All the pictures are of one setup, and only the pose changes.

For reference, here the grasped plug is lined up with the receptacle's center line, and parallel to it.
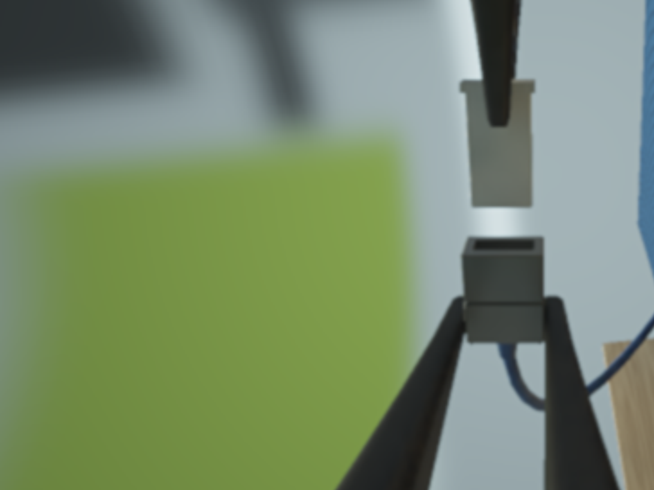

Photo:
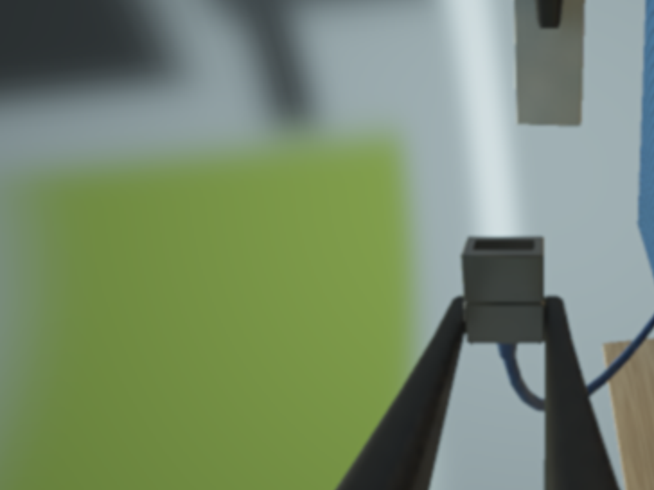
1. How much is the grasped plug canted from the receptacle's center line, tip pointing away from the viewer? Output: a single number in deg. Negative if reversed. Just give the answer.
-1

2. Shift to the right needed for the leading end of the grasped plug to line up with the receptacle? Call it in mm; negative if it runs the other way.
-10

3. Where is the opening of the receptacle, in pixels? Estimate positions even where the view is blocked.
[503, 244]
